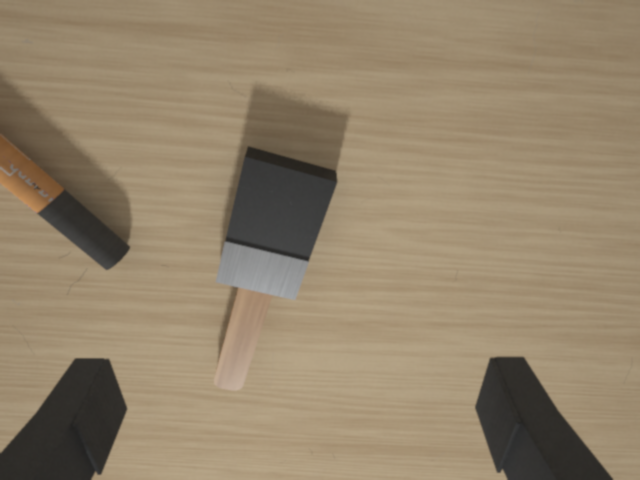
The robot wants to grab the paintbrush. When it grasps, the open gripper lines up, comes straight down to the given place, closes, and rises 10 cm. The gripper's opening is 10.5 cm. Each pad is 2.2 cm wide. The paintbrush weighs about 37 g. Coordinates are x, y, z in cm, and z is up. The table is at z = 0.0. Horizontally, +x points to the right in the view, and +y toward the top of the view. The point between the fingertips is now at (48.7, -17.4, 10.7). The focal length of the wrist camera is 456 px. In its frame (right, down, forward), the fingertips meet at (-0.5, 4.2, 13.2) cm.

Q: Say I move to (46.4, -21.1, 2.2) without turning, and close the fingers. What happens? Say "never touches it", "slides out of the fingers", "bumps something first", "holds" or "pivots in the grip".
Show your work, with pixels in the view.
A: Open fingertips: (153, 292) and (366, 292)
Their height above the table: 2.2 cm
Way in: clear.
Between the pads: nothing. They close 0.9 cm short of it.
Answer: never touches it

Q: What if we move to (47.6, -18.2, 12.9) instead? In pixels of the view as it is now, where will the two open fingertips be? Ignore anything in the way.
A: (56, 473) and (458, 471)

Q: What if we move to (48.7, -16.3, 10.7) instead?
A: (112, 359) and (491, 358)

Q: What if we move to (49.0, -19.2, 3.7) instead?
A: (194, 280) and (432, 279)
